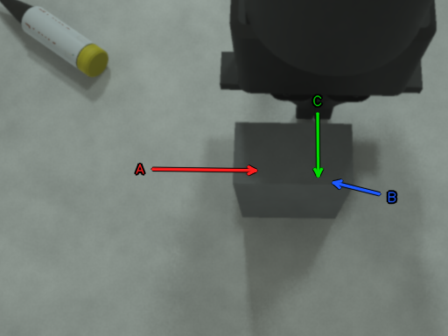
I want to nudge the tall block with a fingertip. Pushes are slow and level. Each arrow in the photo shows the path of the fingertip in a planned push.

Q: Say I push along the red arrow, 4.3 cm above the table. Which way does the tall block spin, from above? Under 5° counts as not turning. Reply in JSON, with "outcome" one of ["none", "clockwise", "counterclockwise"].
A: {"outcome": "none"}
